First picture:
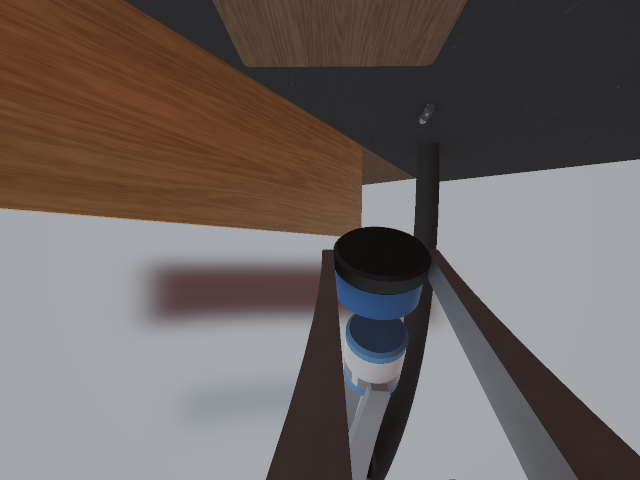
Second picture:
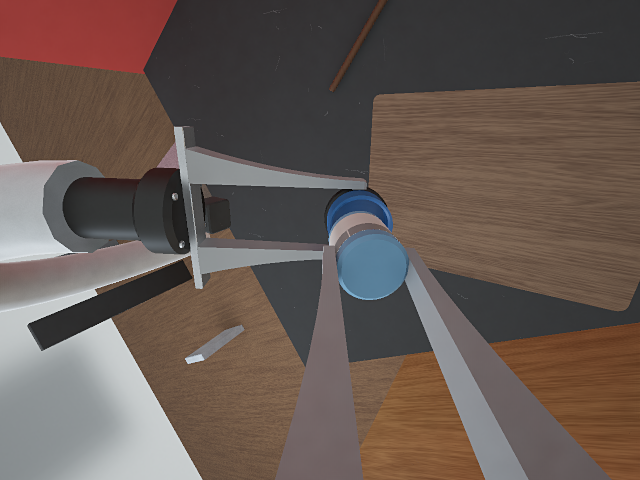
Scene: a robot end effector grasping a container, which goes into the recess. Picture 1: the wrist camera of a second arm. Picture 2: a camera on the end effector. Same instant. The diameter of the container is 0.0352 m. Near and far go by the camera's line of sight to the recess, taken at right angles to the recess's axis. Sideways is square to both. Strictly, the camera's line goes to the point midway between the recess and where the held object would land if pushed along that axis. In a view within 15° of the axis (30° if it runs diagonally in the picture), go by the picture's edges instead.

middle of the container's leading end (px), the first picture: [377, 329]
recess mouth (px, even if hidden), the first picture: [376, 289]
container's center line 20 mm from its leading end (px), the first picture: [374, 350]
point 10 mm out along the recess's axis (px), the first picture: [374, 302]
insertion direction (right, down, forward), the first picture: [0.00, -0.85, -0.52]
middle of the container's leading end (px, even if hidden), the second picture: [357, 238]
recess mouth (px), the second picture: [360, 227]
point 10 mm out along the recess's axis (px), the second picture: [362, 232]
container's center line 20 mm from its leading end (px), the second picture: [364, 251]
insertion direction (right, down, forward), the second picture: [-0.02, -0.37, 0.93]
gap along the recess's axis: 25 mm
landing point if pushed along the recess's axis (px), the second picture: [352, 224]
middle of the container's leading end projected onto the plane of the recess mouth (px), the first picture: [381, 296]
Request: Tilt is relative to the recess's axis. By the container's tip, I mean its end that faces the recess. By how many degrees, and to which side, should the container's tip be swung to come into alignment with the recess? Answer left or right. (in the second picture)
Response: 2.8 degrees, right
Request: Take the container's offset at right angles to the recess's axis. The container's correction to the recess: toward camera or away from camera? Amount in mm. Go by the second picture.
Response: Away from camera, 4 mm.
